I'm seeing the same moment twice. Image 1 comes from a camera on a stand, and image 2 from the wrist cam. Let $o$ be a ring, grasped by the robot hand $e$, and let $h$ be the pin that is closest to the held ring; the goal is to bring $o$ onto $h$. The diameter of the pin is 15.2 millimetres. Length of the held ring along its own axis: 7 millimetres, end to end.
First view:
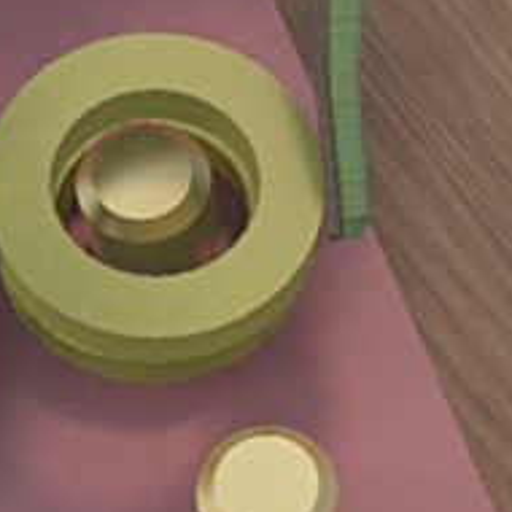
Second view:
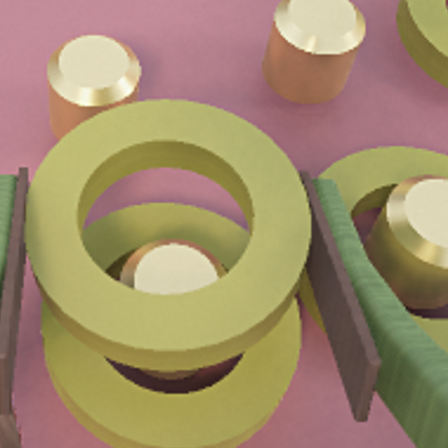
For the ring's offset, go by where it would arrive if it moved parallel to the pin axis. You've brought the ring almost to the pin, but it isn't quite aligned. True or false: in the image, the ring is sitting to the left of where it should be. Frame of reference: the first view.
False

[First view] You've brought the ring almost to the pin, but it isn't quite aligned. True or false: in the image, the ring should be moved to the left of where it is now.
True

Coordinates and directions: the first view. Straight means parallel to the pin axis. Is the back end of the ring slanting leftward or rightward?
It slants rightward.

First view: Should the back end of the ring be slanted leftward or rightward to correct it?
It should be slanted leftward.

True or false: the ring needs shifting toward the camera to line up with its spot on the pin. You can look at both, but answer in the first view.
False

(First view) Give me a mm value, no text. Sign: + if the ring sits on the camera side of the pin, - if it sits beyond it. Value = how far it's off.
5.7
